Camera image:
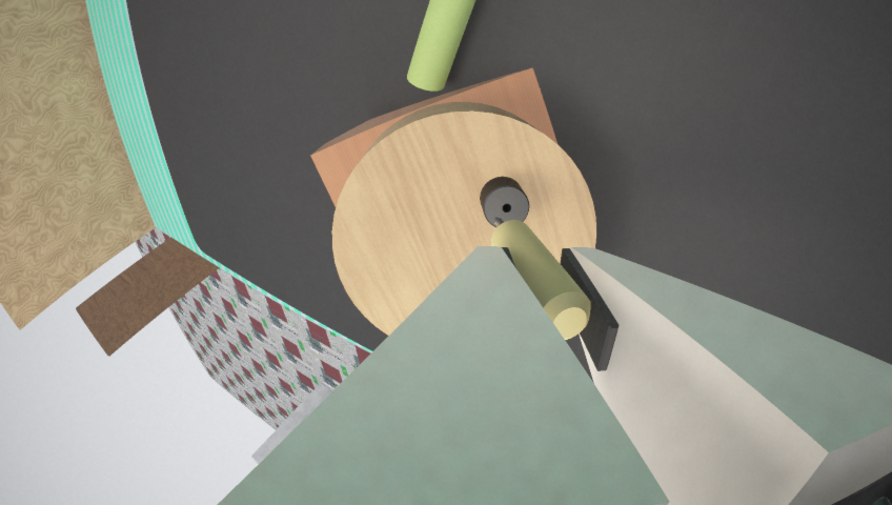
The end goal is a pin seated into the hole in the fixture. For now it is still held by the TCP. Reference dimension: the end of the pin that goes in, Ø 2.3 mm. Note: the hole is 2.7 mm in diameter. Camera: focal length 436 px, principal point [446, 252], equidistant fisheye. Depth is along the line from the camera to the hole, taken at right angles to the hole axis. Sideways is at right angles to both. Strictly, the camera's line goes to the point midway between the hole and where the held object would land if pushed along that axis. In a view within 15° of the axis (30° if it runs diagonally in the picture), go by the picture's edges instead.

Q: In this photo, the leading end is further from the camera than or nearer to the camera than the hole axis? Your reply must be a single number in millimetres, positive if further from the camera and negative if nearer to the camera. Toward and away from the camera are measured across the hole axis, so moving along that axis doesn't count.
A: 0.8
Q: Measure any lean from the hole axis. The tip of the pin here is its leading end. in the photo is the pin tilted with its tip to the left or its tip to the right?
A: left
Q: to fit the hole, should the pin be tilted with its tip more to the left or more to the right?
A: right
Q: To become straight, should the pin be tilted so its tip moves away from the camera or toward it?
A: It should be tilted so its tip moves away from the camera.
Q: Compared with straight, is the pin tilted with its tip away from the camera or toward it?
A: It's tilted with its tip toward the camera.
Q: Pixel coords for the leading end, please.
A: [495, 217]
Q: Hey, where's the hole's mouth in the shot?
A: [506, 208]
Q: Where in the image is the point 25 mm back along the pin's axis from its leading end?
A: [523, 255]
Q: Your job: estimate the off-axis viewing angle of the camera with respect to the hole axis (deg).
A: 21
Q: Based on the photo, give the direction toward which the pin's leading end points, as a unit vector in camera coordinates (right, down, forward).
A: [-0.15, -0.42, 0.89]
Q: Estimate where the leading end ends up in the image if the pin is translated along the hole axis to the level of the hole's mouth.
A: [495, 216]
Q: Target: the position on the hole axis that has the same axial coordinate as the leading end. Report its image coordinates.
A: [507, 209]
